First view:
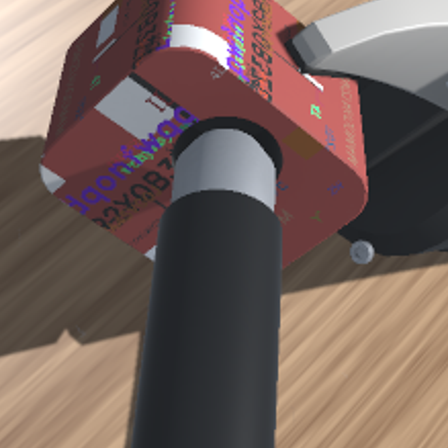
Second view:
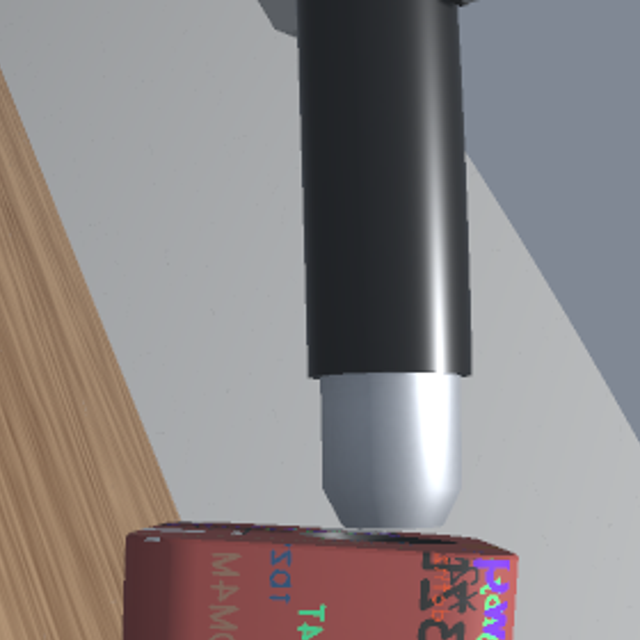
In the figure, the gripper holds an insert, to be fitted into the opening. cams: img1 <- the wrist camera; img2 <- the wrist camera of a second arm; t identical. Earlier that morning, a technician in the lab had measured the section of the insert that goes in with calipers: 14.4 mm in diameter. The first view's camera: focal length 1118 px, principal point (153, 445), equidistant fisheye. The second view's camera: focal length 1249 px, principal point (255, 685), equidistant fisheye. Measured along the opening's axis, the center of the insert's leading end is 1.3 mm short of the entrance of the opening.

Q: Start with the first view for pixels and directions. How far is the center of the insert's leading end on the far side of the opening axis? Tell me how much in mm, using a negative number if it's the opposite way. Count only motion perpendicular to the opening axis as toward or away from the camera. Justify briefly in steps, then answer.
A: The first view: tip at (226, 155), opening at (227, 160)
The second view: tip at (393, 525), opening at (378, 538)
Let g be the gap along the axis, d the offset away from the first view's camera, and s the offset to the right in the first view
s ≈ -0.1 mm
In the first view it looks -0.7 mm out along the axis: 0.63 g + 0.77 d = -0.7
In the second view it looks 1.4 mm out along the axis: 1.0 g - 0.03 d - 0.03 s = 1.4
Solving: g = 1.3 mm, d = -2.0 mm
So: -2.0

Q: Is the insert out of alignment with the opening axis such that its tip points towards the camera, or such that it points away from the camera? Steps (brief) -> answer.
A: If it were straight, the insert would be seen about 39° from end-on
It's seen about 43° from end-on
Its rear end leans 43 - 39 = 4° away from the camera, so its tip points towards the camera
So: towards
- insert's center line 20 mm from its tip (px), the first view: (218, 257)
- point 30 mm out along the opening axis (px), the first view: (220, 308)
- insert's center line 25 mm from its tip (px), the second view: (387, 284)
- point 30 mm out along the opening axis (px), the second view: (393, 248)
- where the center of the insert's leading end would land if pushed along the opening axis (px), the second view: (392, 538)
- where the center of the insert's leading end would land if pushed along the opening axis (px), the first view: (226, 149)

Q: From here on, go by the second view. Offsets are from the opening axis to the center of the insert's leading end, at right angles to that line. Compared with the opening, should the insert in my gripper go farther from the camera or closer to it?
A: It should go closer to the camera.
